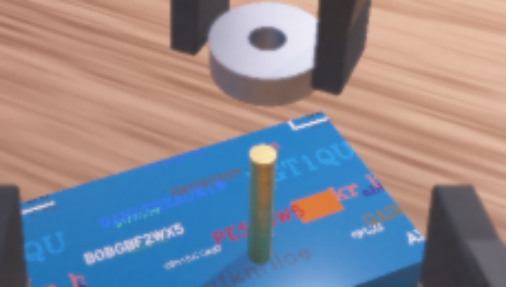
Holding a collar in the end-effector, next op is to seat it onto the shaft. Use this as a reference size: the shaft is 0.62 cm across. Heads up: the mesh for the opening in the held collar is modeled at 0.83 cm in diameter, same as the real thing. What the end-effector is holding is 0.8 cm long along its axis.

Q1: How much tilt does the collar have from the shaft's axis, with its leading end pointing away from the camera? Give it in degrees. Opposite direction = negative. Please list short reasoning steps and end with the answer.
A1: If it were straight, the collar would be seen about 51° from end-on
It's seen about 48° from end-on
Its upper end leans 51 - 48 = 3° toward the camera, so its leading end points away from the camera
So: 3
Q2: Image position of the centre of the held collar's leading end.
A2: (266,67)
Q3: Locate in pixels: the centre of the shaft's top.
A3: (262,154)
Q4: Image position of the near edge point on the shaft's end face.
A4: (262,163)
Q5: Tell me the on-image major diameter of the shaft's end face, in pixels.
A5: 26
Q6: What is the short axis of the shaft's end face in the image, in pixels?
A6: 19
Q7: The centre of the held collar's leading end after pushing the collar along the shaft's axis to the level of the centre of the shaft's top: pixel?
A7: (263,152)
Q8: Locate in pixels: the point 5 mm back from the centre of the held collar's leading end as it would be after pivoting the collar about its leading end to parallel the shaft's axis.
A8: (267,49)
